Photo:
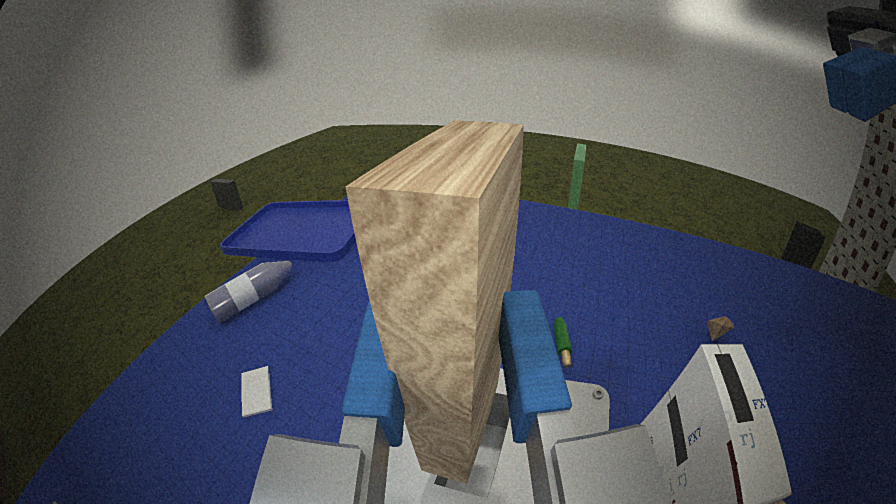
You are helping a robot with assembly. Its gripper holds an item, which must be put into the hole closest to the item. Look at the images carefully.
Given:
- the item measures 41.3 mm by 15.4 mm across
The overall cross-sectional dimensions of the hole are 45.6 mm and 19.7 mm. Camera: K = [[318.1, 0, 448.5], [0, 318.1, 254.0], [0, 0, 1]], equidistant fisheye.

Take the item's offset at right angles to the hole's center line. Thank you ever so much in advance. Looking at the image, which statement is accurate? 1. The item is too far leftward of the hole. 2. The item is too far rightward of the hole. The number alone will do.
1
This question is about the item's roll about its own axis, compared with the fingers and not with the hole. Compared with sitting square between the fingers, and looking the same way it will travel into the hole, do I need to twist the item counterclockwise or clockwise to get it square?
counterclockwise
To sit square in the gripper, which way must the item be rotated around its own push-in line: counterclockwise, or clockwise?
It must be rotated counterclockwise, by 19 degrees.
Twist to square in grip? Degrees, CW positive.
-19°
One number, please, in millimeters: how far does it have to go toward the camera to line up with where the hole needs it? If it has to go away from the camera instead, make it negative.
-0.7 mm
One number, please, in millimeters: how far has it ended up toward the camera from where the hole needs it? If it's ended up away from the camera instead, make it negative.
+0.7 mm
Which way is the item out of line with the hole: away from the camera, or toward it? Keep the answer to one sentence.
It is out of line toward the camera.
